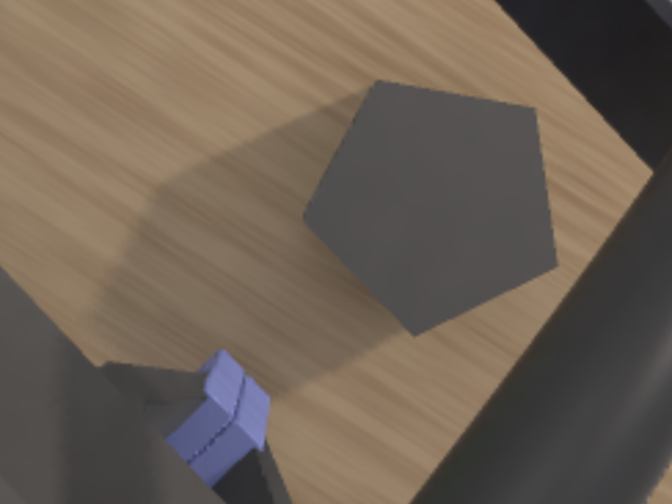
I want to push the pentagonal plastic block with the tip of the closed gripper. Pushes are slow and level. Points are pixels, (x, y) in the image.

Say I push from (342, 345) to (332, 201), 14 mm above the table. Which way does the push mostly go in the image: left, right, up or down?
up

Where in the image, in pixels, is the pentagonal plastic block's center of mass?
(430, 198)

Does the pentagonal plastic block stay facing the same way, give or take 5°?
No
